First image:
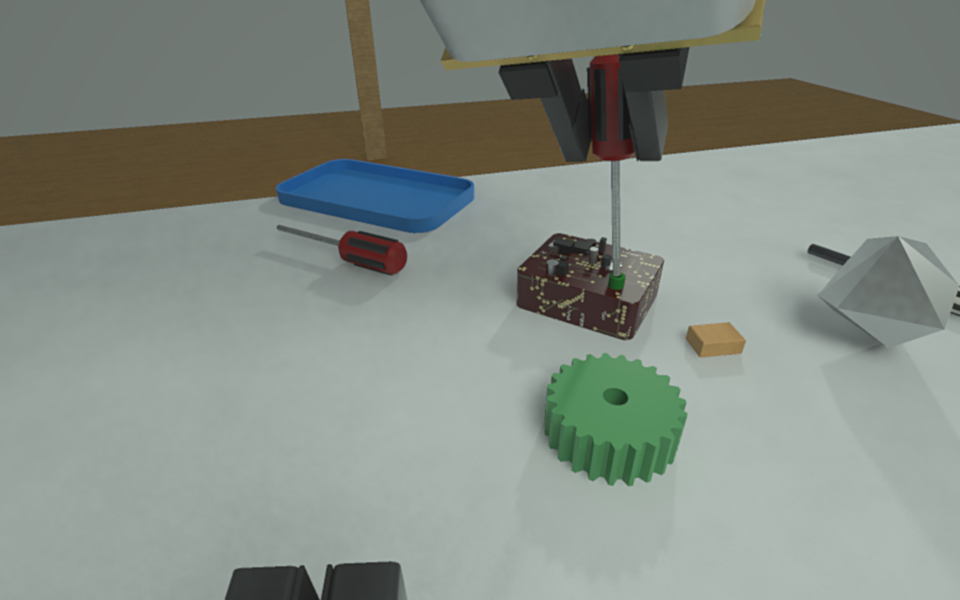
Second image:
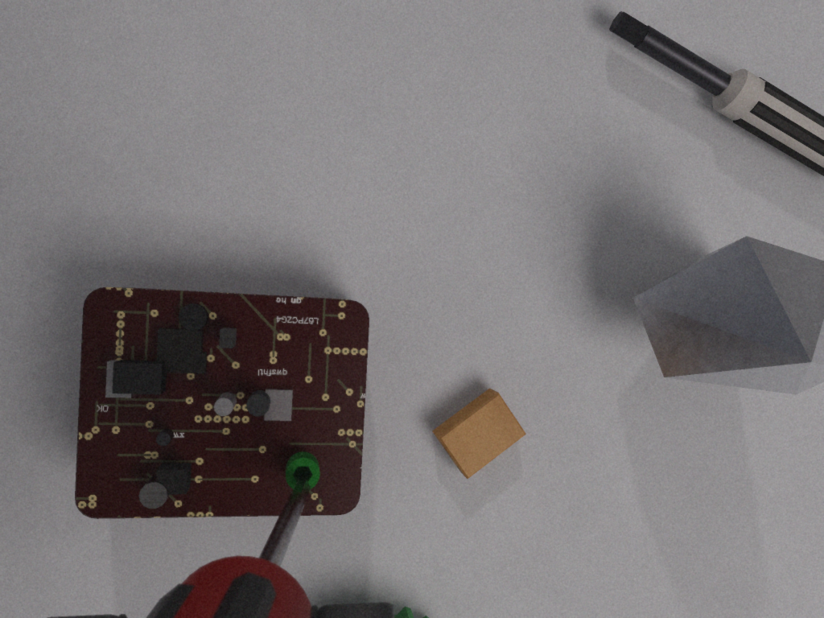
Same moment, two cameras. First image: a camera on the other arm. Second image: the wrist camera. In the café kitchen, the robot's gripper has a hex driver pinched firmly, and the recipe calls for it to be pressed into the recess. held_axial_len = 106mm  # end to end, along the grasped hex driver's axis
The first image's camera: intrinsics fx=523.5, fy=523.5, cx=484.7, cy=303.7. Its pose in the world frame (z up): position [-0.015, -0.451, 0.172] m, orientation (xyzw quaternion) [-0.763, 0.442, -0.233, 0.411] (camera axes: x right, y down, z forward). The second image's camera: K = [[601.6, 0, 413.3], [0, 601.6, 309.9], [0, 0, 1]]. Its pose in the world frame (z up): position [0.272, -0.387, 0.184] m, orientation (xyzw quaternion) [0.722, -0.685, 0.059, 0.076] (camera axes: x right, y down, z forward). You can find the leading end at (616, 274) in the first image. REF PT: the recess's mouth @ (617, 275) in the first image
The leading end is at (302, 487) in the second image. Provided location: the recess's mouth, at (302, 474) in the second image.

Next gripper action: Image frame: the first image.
Tilt the hex driver's back end 8 degrees to the right and 2 degrees nearer to the camera, pivoting on its leading end. Roll it 4 degrees clockwise, as seen from its back end. Shift the hex driver 0.6 mm to the right and 2.5 mm further from the camera. Then push it straight in.
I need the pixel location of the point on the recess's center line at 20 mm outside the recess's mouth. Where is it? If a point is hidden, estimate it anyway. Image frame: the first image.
(622, 241)
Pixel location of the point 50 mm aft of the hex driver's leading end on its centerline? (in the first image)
(615, 181)
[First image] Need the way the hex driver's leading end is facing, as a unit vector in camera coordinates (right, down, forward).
[0.13, 0.86, 0.49]
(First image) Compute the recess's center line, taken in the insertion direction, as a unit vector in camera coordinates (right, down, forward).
[0.01, 0.83, 0.55]
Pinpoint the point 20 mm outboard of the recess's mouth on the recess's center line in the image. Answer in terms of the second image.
(303, 501)
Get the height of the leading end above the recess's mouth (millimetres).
1.9 mm
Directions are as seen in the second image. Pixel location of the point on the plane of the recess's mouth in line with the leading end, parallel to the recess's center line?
(302, 484)
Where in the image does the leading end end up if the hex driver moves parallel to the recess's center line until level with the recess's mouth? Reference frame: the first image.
(616, 277)
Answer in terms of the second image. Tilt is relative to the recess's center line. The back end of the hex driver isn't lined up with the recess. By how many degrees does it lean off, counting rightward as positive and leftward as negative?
-8°
